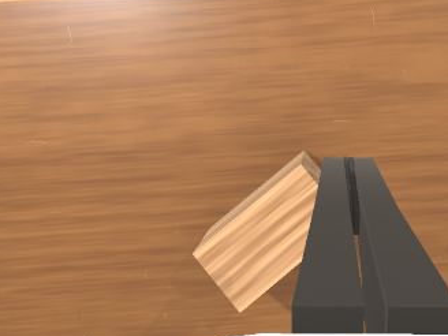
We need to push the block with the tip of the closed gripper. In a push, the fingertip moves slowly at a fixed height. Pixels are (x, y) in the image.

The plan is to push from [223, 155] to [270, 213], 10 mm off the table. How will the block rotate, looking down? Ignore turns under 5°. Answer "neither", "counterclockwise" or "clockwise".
neither
